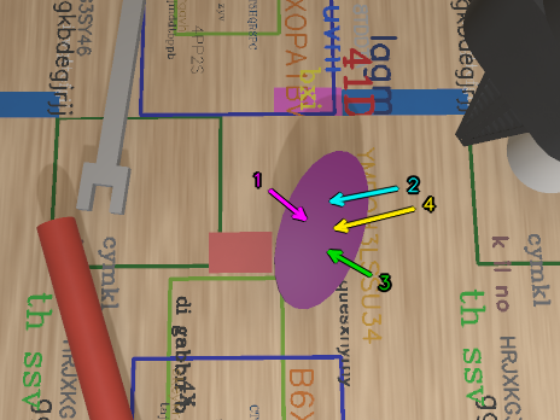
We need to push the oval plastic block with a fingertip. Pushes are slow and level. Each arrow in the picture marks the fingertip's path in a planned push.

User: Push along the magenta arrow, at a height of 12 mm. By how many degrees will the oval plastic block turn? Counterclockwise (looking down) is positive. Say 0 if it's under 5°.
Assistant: 0
